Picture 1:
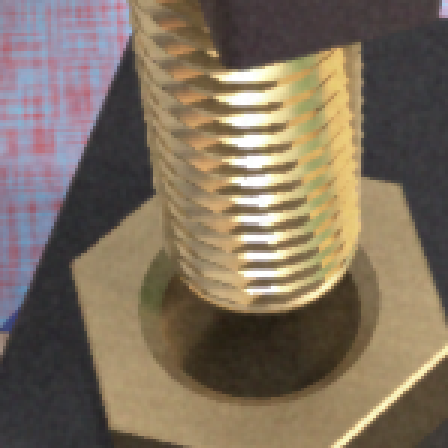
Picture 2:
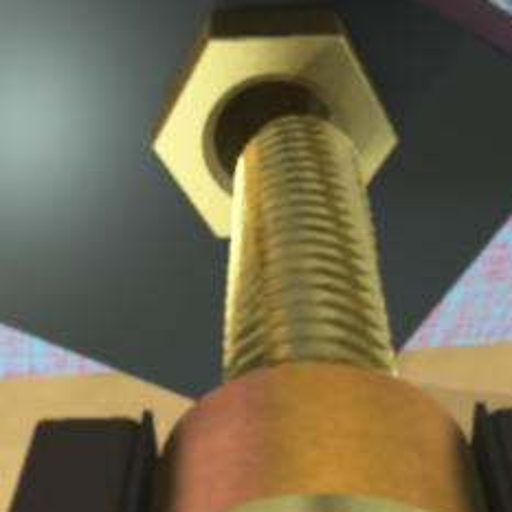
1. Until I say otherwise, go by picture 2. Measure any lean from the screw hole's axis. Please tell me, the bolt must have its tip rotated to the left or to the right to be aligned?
To the left.
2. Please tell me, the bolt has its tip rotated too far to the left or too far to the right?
Too far to the right.
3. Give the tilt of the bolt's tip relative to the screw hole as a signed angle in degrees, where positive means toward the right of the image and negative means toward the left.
+3°
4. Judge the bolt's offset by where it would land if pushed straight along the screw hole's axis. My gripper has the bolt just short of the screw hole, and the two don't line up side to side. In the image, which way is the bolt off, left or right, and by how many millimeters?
Right, 3 mm
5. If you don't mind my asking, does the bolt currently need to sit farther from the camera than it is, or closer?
closer
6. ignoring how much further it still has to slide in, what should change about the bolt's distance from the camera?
make it closer
